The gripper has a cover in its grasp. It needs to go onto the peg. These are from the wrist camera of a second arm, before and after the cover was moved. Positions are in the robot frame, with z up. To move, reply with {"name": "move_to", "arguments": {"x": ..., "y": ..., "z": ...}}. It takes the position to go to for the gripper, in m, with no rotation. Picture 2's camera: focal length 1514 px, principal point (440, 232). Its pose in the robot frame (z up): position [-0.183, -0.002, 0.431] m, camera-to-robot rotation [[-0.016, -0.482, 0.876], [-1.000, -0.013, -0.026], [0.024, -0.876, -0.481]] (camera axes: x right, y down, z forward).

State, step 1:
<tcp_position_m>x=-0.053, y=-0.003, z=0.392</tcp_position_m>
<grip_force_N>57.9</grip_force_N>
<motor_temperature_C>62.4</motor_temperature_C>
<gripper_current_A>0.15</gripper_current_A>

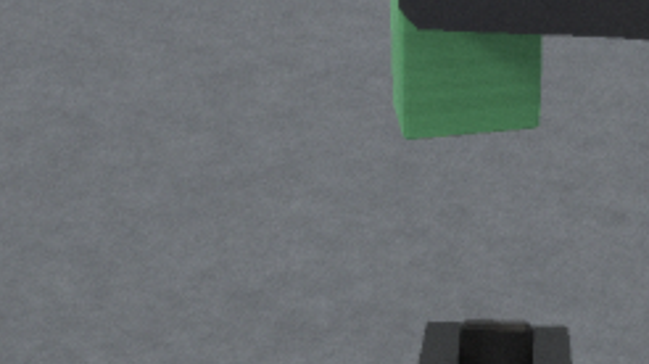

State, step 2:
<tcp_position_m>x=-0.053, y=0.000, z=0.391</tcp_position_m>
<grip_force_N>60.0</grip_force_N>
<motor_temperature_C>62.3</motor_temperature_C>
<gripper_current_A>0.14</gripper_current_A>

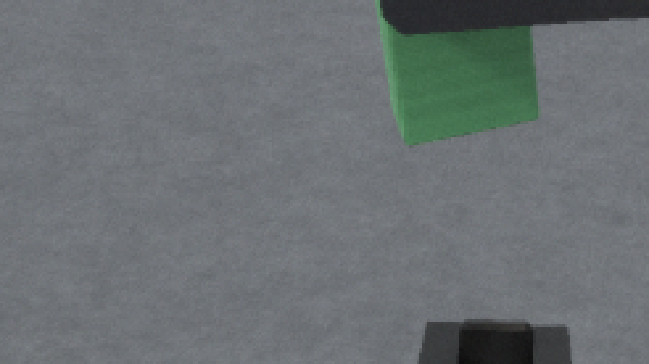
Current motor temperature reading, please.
62.3 C
